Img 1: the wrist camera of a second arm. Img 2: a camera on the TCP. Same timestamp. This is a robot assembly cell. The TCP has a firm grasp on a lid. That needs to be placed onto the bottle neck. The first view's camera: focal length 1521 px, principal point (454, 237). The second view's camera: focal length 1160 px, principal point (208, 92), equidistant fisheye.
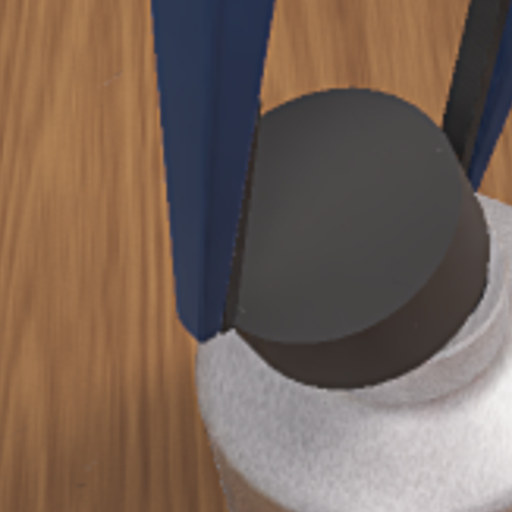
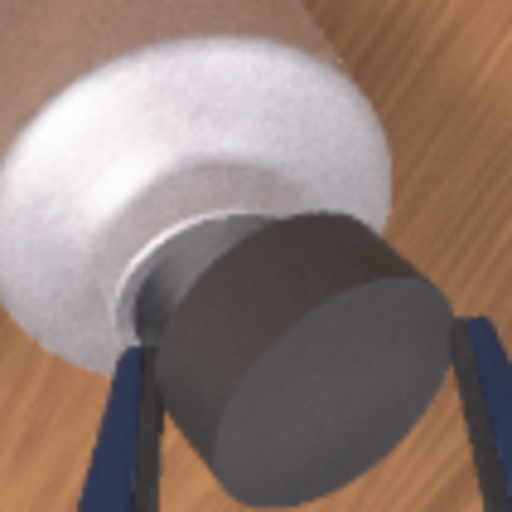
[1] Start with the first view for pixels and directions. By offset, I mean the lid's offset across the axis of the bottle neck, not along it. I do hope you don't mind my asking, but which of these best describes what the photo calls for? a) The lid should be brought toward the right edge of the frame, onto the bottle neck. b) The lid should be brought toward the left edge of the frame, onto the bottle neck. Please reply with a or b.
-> a
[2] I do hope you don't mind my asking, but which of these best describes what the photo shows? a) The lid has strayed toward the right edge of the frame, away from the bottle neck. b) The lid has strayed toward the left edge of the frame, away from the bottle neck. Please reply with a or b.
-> b
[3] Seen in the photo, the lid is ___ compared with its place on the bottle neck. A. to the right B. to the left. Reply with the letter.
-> B
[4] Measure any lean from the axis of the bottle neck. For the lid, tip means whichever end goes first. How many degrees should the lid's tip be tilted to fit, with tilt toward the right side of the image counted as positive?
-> -15°
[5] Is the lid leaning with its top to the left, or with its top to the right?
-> Top to the left
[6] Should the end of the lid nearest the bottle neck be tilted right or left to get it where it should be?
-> left
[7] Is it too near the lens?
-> Yes
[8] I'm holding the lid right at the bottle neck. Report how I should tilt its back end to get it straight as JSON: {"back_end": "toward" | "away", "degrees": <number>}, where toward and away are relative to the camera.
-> {"back_end": "away", "degrees": 8}
